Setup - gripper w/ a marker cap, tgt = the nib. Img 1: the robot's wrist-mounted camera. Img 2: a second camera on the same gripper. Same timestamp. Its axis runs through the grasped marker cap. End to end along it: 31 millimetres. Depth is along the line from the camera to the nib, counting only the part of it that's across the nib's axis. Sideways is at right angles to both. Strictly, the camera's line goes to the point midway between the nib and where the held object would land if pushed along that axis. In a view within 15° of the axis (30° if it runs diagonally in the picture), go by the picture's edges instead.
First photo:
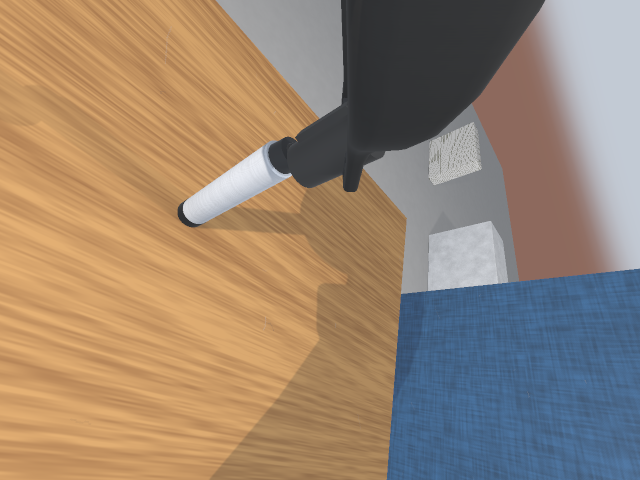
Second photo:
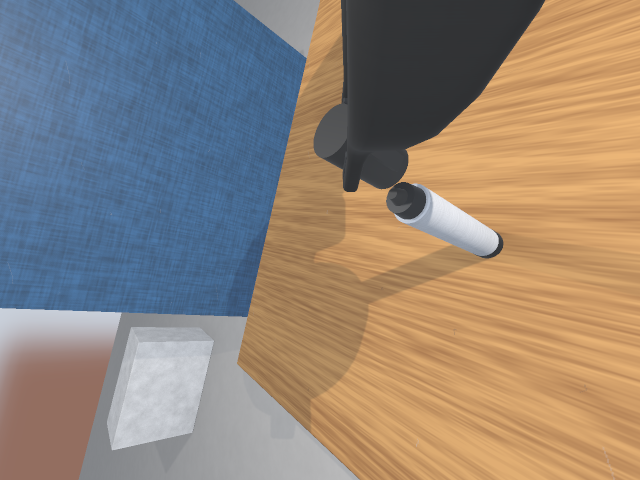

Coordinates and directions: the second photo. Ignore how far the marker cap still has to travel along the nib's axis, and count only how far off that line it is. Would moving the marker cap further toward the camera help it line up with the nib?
Yes

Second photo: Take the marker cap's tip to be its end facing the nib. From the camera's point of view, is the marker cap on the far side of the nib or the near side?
The far side

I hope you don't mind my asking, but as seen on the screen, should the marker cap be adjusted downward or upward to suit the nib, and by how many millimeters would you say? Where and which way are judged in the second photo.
Downward, 8 mm

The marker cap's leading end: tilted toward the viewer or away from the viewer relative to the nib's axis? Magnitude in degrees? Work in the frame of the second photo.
toward, 1.1°
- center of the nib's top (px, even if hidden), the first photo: [301, 146]
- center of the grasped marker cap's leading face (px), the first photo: [303, 166]
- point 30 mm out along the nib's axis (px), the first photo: [362, 108]
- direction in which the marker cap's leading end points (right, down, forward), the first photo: [-0.73, 0.20, 0.65]
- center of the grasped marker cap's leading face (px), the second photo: [388, 167]
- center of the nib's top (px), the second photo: [392, 193]
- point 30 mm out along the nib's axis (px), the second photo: [337, 164]
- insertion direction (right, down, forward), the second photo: [0.73, 0.20, 0.65]
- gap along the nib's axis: 2 mm
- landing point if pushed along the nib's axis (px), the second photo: [391, 169]
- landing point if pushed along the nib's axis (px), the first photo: [300, 168]
